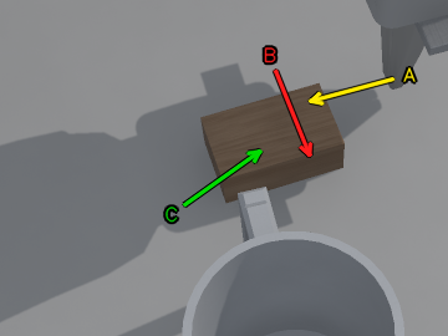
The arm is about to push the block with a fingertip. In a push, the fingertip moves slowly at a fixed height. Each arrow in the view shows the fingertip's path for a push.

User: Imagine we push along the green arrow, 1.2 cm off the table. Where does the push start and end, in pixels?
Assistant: From (184, 204) to (259, 151)

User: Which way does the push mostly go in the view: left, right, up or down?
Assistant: right

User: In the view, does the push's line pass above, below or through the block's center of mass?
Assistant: Through it

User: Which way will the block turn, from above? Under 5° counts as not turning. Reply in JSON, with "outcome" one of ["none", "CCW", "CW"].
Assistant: {"outcome": "none"}
